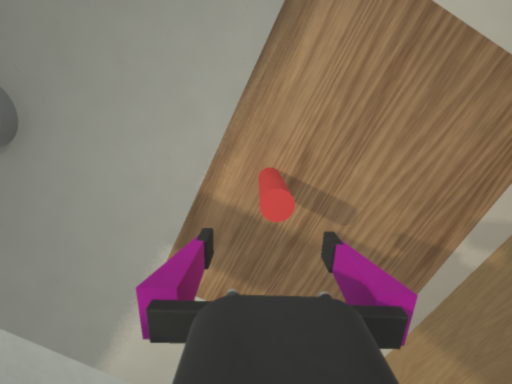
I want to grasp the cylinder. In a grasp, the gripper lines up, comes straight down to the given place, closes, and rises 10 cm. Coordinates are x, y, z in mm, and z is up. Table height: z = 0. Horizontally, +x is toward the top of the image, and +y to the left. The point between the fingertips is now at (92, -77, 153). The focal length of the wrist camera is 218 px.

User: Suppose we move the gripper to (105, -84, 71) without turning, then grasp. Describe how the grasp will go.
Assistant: It's held firmly, and lifts cleanly.

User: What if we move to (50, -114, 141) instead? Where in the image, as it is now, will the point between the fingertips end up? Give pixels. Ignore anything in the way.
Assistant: (312, 284)

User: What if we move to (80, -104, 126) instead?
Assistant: (298, 240)

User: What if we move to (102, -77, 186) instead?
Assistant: (271, 258)

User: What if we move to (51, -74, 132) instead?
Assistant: (263, 275)

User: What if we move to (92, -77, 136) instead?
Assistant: (266, 232)

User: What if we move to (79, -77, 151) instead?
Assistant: (267, 257)

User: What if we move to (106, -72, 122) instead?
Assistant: (260, 208)

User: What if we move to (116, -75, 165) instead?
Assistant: (267, 218)
